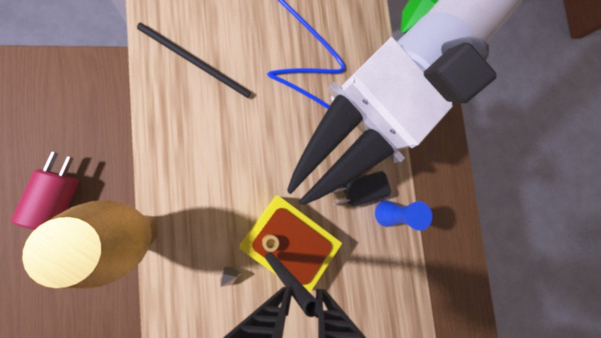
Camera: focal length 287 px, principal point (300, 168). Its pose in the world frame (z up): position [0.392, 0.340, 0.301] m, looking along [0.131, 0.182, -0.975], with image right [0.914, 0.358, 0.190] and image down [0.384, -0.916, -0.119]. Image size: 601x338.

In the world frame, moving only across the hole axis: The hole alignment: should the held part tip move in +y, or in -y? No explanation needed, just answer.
+y
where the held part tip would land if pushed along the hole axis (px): (269, 256)
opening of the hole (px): (270, 243)
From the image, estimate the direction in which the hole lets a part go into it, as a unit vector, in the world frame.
[0.00, 0.00, -1.00]
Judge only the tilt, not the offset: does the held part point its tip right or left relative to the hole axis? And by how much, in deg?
left, 4 deg
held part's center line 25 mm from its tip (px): (274, 262)
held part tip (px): (269, 256)
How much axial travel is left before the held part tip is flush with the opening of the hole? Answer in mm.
Can't tell exactly from nearly end-on: about 0 to 11 mm. A look from the side would help.
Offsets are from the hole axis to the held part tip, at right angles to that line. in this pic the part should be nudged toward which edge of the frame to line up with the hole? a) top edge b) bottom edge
a
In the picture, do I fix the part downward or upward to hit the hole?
Fix it upward in the picture.
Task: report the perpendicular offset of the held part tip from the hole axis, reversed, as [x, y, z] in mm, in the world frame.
[-3.1, 10.9, 0.0]
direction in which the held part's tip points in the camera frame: [-0.25, 0.12, 0.96]
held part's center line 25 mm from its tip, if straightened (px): (272, 262)
